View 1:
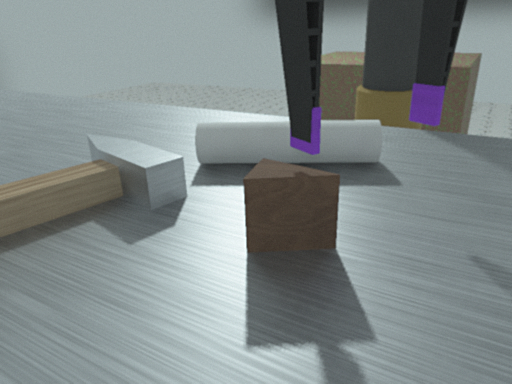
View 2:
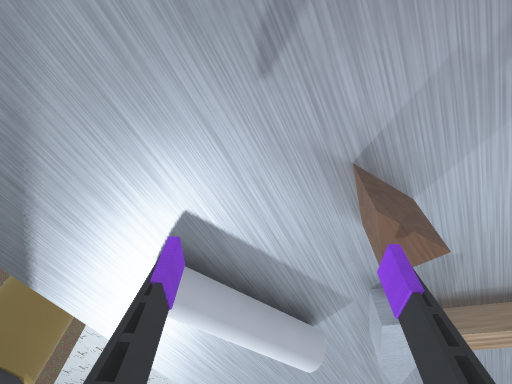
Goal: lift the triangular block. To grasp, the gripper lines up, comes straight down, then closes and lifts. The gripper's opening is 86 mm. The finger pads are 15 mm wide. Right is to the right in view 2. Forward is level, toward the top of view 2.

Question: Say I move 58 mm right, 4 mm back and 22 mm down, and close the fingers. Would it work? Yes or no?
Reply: Yes

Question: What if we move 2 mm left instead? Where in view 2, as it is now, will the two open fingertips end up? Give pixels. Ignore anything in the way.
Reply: (178, 251) and (376, 258)

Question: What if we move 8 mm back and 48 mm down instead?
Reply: (204, 198) and (350, 203)

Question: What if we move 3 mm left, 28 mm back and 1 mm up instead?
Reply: (184, 292) and (360, 298)

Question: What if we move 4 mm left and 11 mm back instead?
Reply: (176, 266) and (365, 273)

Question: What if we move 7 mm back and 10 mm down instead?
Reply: (189, 245) and (371, 252)
